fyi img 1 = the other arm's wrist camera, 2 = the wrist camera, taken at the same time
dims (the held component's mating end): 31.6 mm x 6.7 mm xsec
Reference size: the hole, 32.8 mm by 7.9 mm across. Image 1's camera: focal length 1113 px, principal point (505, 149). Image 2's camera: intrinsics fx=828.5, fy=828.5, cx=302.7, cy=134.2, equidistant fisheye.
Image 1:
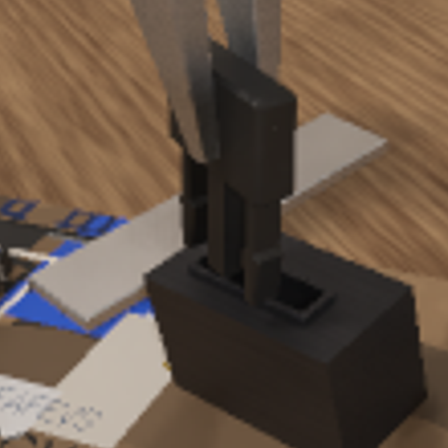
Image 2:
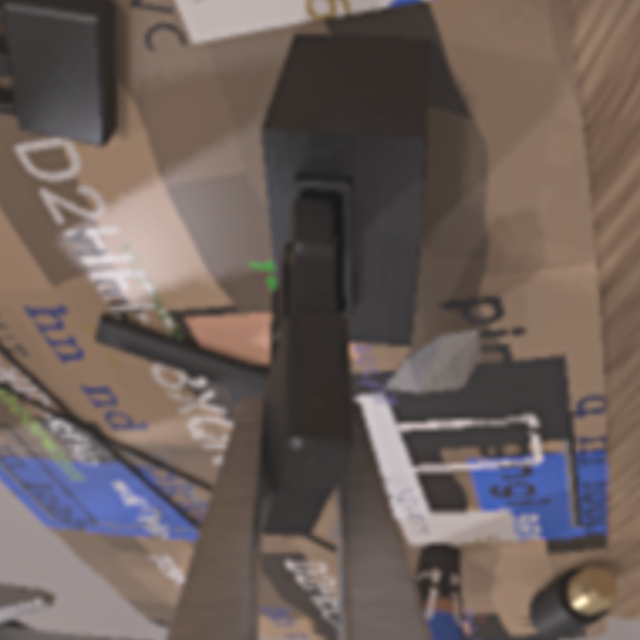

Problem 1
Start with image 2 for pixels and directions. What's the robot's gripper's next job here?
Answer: Tilt the held component's tail end 10 degrees left and 4 degrees toward the camera, pivoting on its tip. Twist it 13 degrees counterclockwise, as seen from its tail end. Move the held component 5 mm right and 3 mm away from the camera. Then push it straight in.
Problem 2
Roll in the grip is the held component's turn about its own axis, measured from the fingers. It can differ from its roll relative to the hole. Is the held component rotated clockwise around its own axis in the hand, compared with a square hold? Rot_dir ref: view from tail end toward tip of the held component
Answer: Yes
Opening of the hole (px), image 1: (259, 277)
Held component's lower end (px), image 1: (229, 267)
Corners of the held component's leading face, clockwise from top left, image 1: (182, 242), (209, 233), (279, 295), (252, 305)
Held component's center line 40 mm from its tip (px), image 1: (229, 100)
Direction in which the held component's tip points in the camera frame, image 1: [-0.11, 0.88, 0.46]
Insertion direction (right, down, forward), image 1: [0.06, 0.84, 0.54]
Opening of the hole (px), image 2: (324, 256)
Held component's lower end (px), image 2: (299, 253)
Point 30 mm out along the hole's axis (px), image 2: (297, 385)
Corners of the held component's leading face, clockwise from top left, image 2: (293, 197), (332, 201), (304, 300), (270, 297)
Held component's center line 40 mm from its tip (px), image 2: (300, 452)
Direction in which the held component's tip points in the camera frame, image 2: [0.00, -0.67, 0.74]
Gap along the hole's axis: 4 mm
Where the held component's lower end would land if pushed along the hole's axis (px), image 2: (303, 239)
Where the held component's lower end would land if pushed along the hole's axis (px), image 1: (232, 281)
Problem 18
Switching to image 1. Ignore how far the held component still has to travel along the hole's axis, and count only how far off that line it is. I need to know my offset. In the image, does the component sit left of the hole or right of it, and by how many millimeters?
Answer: Left of it, 6 mm
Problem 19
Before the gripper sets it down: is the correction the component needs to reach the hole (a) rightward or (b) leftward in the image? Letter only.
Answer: a
